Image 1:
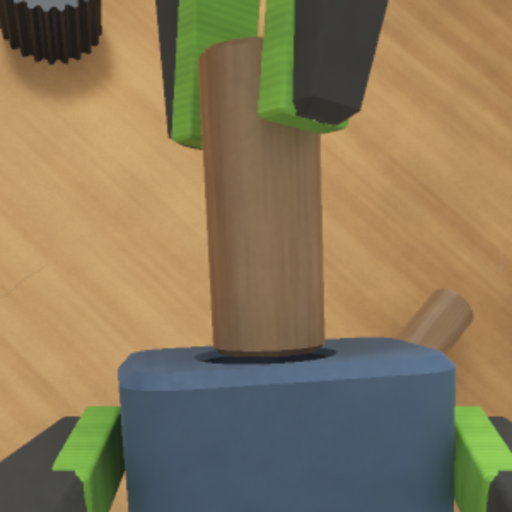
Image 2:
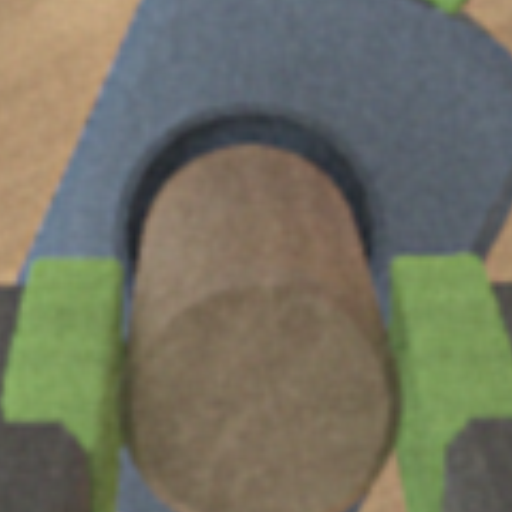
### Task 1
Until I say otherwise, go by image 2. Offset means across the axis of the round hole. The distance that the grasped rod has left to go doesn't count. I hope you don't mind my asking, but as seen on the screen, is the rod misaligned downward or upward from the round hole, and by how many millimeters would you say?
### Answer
Downward, 0.7 mm
